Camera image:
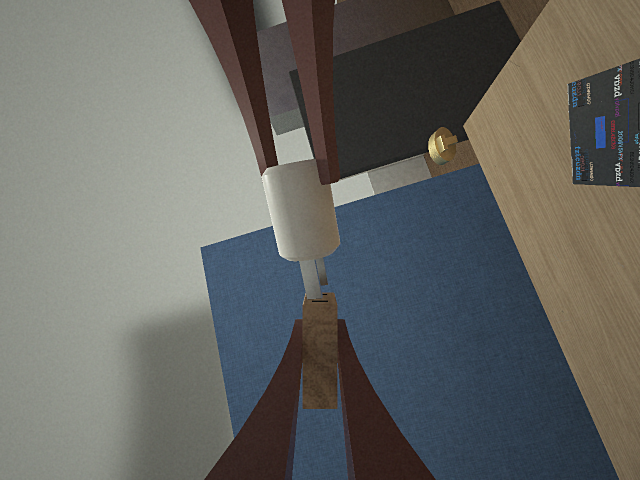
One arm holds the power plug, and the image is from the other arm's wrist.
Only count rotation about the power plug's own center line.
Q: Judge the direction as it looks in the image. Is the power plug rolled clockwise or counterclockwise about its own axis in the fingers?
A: counterclockwise
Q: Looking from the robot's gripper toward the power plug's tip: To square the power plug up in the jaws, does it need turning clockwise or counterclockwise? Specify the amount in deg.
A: 25° clockwise
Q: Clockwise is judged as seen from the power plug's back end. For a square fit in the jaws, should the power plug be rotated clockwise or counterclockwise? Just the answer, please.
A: clockwise
